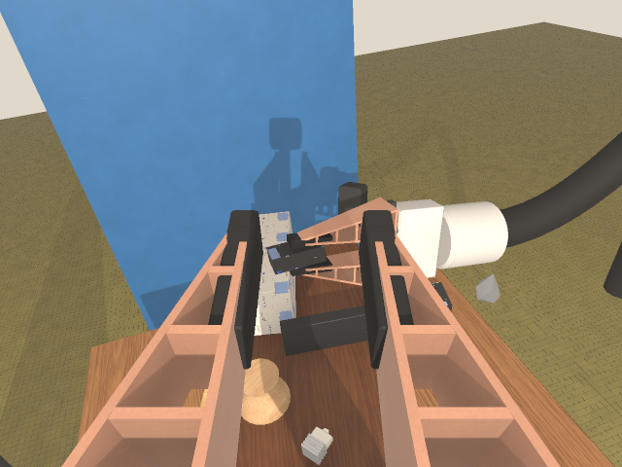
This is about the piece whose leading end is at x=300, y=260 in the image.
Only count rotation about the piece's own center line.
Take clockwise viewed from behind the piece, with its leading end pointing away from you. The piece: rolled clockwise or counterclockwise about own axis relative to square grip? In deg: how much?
Clockwise, 9 deg

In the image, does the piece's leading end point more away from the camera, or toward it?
Toward

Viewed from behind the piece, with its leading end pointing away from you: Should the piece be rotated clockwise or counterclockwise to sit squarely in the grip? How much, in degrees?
Counterclockwise, 9 deg
